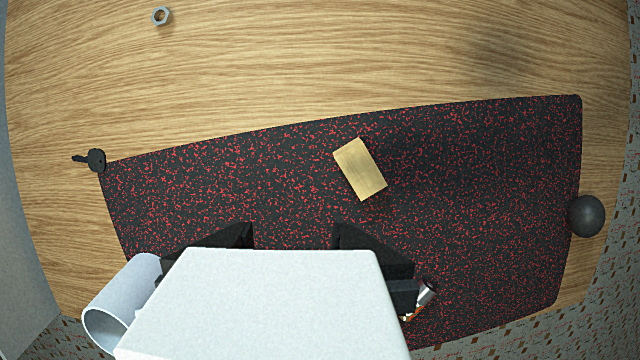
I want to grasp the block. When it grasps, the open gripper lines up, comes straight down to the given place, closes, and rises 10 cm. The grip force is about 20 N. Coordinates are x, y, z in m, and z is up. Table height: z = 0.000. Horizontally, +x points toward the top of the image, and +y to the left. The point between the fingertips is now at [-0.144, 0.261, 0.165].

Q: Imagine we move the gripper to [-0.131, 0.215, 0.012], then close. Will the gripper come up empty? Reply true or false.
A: true
